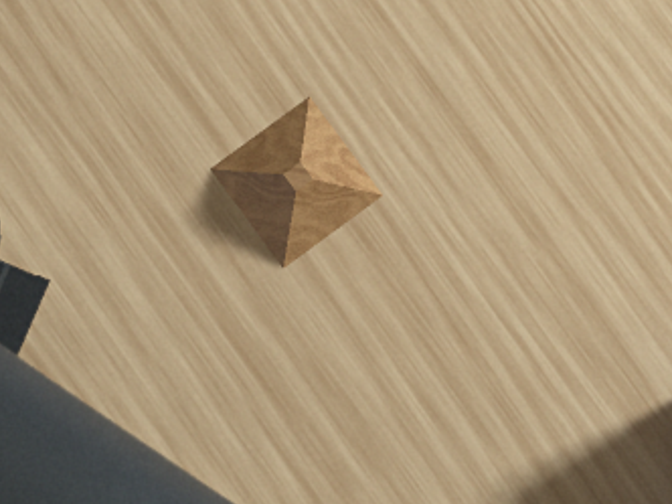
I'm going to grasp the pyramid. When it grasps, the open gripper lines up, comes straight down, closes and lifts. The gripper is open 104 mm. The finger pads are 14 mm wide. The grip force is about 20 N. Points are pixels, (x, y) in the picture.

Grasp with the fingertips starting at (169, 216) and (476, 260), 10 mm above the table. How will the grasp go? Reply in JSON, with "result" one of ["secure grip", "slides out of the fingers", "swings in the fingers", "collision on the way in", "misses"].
{"result": "slides out of the fingers"}
